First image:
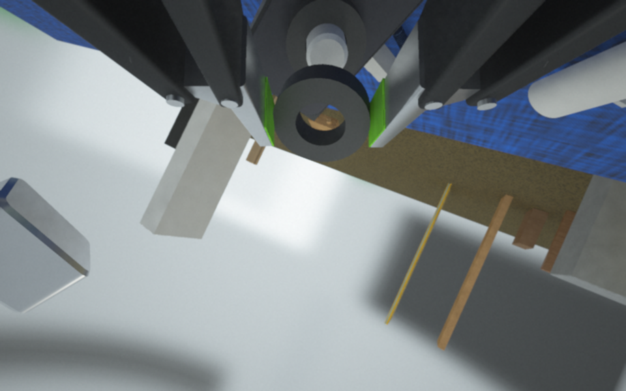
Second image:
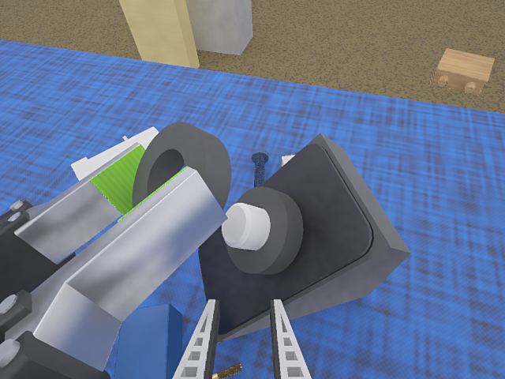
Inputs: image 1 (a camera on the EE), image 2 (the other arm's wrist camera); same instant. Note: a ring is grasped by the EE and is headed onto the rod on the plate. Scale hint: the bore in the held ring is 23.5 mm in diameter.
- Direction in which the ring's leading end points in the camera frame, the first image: [0.14, -0.77, 0.62]
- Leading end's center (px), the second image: [191, 186]
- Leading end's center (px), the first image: [323, 110]
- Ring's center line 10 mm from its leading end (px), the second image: [170, 180]
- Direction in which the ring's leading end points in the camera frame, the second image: [0.62, 0.21, 0.76]
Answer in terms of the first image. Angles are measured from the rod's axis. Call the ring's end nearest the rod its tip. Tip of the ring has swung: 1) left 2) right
2
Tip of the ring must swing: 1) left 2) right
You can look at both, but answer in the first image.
1
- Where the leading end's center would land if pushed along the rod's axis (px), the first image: [321, 80]
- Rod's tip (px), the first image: [327, 57]
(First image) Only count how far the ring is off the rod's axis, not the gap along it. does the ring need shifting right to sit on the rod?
yes
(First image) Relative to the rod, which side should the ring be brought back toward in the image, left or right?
Right
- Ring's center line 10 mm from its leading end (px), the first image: [320, 122]
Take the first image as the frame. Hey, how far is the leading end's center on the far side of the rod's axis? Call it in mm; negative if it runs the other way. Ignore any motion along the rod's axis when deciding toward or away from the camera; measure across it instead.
11.9
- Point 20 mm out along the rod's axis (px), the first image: [329, 75]
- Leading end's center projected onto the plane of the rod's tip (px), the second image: [245, 202]
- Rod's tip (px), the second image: [233, 224]
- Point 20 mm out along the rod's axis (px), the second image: [199, 216]
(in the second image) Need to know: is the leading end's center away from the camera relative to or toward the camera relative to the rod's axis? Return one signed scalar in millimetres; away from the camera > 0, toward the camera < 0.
-4.8
